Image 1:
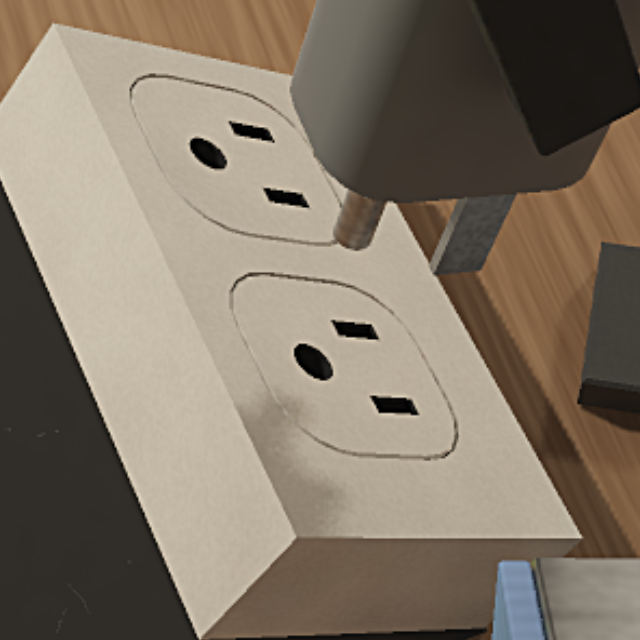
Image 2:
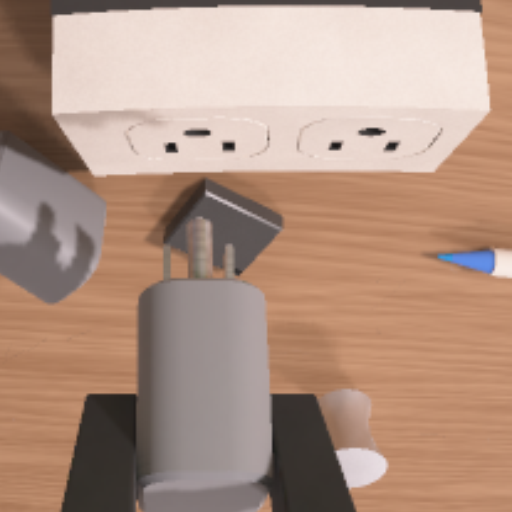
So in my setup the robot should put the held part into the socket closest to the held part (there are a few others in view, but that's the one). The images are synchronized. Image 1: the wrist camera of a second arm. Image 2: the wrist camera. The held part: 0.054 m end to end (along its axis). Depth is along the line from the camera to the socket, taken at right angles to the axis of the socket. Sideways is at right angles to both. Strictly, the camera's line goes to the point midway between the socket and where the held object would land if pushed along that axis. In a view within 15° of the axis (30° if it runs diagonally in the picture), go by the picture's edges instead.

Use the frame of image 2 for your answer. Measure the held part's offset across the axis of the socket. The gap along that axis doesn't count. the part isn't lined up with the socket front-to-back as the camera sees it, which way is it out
forward, toward the camera
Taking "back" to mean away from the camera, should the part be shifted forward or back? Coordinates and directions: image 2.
back
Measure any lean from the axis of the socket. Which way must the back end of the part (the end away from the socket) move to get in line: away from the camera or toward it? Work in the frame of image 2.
Away from the camera
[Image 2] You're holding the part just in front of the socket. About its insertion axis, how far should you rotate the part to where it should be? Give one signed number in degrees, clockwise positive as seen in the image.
-5°
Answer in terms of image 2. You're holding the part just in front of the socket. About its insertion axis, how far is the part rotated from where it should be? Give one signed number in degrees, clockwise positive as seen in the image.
+5°
